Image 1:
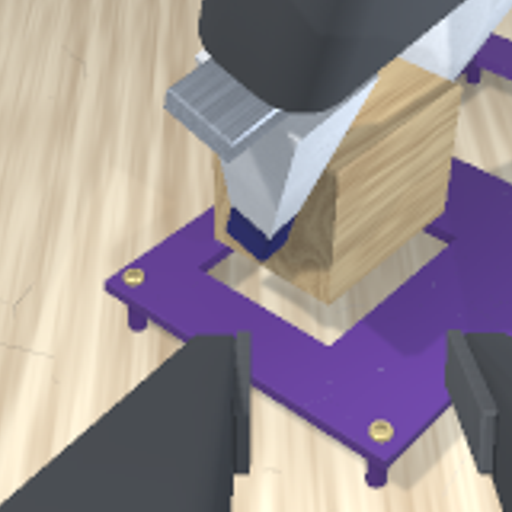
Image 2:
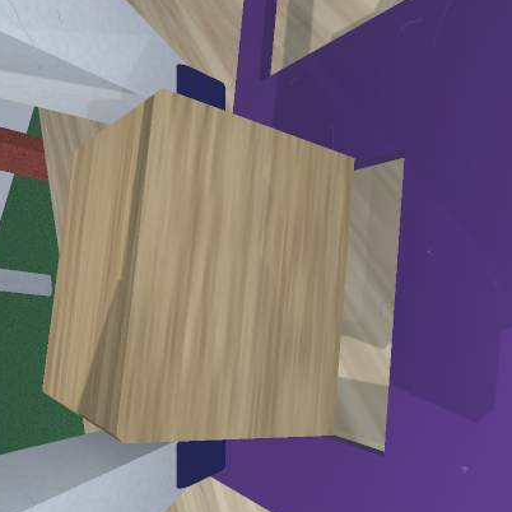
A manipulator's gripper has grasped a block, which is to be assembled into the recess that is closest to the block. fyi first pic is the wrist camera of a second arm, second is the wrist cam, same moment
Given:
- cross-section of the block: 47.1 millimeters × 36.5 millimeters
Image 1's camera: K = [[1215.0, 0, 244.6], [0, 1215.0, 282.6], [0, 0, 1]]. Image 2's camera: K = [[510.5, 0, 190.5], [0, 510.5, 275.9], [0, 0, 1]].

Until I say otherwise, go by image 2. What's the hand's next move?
It's lined up and straight, so guide it straight in.
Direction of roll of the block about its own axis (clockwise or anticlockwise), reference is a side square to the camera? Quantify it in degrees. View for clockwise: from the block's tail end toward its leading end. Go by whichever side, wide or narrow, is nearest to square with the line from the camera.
Anticlockwise, 5°
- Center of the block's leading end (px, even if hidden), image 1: (330, 227)
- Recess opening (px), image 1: (329, 252)
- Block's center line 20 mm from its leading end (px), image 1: (335, 163)
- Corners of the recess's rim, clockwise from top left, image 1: (197, 267), (328, 172), (457, 237), (329, 346)
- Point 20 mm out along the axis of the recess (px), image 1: (332, 190)
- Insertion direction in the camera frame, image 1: [0.01, 0.74, 0.67]
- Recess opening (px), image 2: (307, 297)
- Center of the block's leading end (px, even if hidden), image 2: (276, 293)
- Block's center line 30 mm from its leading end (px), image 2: (141, 272)
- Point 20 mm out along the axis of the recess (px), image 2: (229, 285)
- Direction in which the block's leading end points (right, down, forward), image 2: [0.85, 0.13, 0.51]
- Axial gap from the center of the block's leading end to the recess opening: 9 mm
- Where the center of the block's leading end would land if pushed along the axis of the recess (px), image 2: (308, 297)
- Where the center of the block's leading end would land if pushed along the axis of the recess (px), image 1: (329, 253)
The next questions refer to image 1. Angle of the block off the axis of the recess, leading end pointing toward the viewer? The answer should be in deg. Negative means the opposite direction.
0
